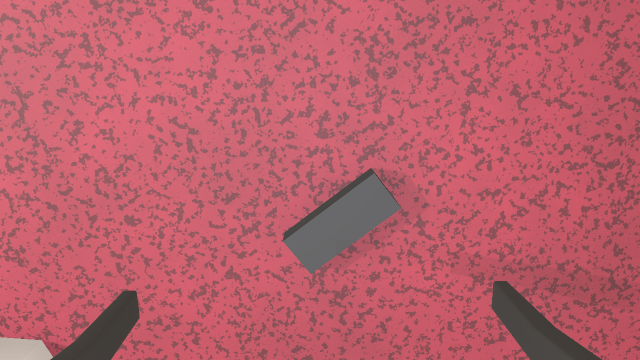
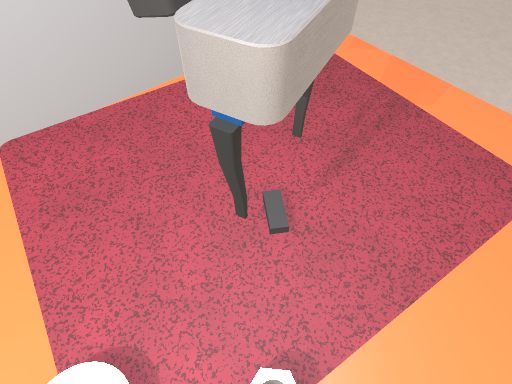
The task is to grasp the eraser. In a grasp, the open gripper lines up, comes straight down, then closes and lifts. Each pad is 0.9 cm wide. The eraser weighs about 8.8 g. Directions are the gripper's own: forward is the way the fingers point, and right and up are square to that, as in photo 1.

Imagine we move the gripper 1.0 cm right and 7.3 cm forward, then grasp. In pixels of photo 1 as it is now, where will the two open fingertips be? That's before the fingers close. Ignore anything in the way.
(220, 223) and (455, 217)

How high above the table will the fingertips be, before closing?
0.9 cm

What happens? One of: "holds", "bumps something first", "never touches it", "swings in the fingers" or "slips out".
holds

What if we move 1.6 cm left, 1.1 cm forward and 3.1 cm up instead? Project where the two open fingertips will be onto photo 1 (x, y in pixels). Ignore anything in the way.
(84, 192) and (431, 184)

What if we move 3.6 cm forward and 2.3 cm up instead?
(166, 195) and (459, 189)

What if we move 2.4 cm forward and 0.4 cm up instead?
(161, 259) and (467, 251)

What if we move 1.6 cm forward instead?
(155, 280) and (474, 272)

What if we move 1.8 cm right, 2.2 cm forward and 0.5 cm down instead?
(215, 285) and (520, 277)

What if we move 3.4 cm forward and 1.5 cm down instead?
(175, 297) and (455, 289)
